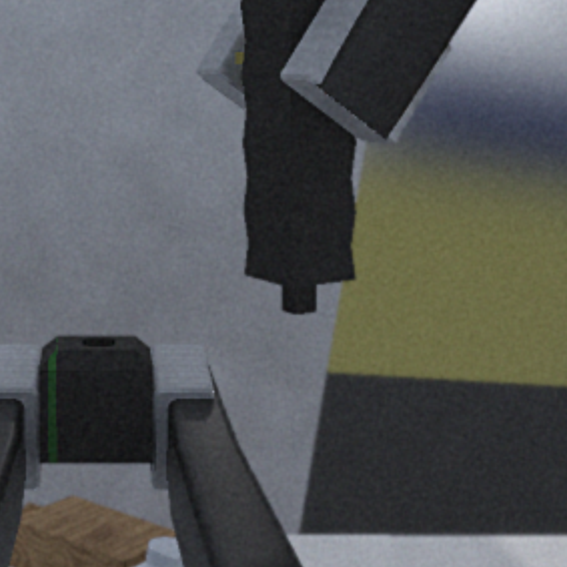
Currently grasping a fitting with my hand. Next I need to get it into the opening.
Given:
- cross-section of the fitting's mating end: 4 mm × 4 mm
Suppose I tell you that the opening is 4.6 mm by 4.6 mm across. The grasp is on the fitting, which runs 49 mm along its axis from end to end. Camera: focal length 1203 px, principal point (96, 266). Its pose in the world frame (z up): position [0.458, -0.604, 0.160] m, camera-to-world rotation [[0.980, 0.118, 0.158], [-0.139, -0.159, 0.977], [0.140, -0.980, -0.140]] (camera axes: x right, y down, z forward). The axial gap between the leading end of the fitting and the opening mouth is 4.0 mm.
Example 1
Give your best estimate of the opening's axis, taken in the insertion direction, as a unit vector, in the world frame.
[0.14, 0.02, -0.99]
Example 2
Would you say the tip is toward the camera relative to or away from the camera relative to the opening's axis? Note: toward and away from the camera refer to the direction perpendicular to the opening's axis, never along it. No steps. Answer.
Away
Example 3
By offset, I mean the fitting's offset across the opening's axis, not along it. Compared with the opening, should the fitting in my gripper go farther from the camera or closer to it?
It should go closer to the camera.
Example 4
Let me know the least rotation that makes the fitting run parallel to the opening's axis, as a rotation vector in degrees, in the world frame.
[1, 2, 0]
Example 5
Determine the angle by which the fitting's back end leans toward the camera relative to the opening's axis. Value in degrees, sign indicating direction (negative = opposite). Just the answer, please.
0
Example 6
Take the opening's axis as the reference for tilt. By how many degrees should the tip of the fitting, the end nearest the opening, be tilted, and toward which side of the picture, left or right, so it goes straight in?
2° to the left
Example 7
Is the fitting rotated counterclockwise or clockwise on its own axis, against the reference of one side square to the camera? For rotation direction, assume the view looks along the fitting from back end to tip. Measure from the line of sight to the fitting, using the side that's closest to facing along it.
Counterclockwise
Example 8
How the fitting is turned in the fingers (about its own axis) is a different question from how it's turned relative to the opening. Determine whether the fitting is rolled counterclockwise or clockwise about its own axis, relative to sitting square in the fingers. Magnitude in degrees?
Unclear from this view: probably between 10° clockwise and 24° counterclockwise. A closer look or another angle would help.
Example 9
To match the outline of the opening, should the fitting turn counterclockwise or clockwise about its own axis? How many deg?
Unclear from this view: somewhere between 34° clockwise and 0°. I'd look again from closer, or from another side.
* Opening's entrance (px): (99, 342)
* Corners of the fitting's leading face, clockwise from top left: (279, 310), (302, 307), (318, 312), (295, 315)
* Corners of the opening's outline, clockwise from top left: (83, 338), (114, 338), (115, 345), (83, 345)
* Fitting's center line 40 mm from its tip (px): (297, 30)
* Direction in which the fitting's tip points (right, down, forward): [0.03, 0.98, 0.17]
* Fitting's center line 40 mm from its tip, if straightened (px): (307, 30)
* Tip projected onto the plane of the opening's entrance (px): (298, 338)
